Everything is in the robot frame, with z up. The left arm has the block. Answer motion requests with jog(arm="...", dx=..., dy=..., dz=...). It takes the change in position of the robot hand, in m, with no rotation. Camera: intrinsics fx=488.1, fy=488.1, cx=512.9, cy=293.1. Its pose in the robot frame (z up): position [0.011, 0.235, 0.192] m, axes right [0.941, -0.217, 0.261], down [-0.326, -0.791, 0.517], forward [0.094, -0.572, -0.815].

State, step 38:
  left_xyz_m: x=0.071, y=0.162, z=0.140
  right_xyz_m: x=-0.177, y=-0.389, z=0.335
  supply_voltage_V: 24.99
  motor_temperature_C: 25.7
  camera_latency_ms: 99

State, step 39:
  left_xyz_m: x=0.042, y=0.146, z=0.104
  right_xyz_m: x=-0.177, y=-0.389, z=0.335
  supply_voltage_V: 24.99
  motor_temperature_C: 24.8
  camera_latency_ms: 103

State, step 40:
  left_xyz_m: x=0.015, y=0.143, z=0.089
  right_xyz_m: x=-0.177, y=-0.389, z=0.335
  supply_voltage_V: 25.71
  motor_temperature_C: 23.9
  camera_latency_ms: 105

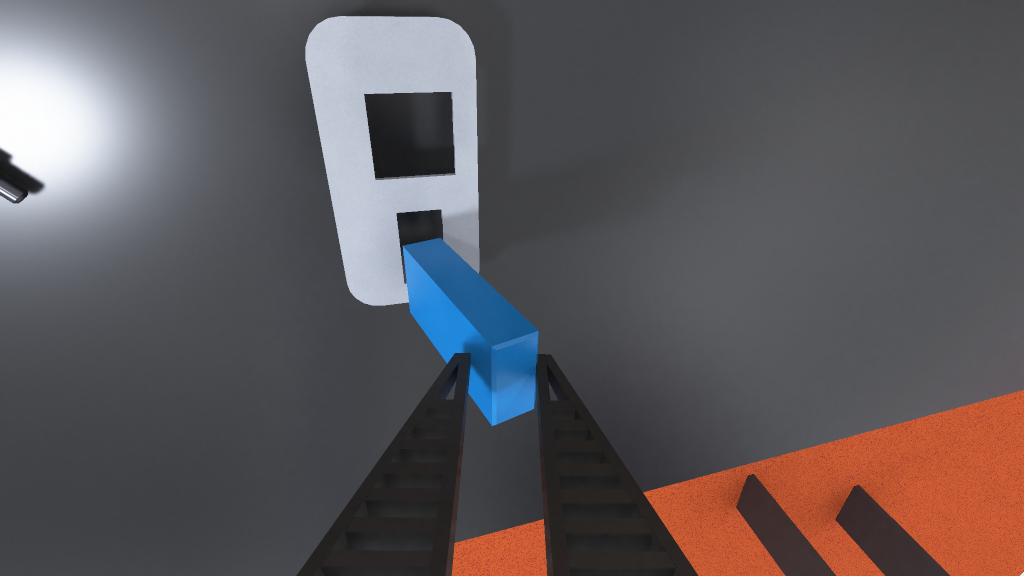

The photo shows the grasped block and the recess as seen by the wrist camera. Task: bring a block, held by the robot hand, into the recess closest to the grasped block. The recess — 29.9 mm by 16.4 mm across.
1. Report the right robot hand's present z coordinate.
0.335
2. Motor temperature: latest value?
23.9 C
